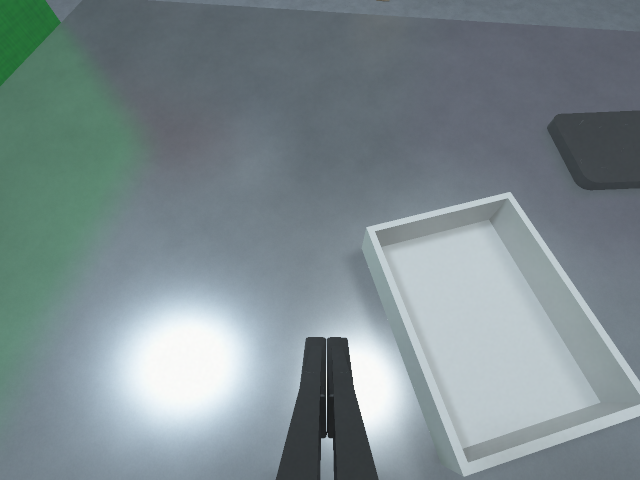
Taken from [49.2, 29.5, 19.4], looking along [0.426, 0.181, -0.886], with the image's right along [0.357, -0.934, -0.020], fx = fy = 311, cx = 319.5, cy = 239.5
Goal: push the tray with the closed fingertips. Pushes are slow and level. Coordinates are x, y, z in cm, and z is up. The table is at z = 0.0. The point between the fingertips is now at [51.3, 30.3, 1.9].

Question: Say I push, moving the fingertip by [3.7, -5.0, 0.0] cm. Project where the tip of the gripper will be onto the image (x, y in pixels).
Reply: [433, 322]

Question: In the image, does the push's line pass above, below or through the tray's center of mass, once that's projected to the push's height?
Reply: Through it

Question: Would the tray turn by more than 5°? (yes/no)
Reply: no
